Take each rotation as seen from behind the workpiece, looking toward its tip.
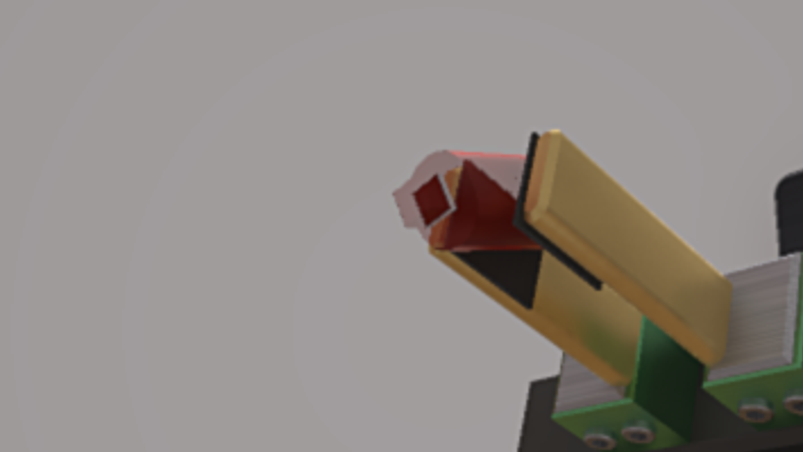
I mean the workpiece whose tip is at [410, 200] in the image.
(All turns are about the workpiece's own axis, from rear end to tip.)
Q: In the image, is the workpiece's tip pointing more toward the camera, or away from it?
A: Toward
